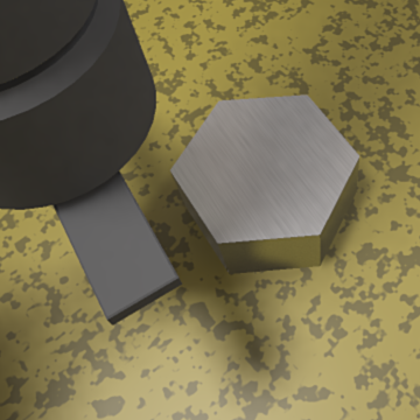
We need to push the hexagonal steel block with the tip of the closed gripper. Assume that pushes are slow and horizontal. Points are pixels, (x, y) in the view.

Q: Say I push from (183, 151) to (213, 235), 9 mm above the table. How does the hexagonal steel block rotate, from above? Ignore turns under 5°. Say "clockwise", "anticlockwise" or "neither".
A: anticlockwise
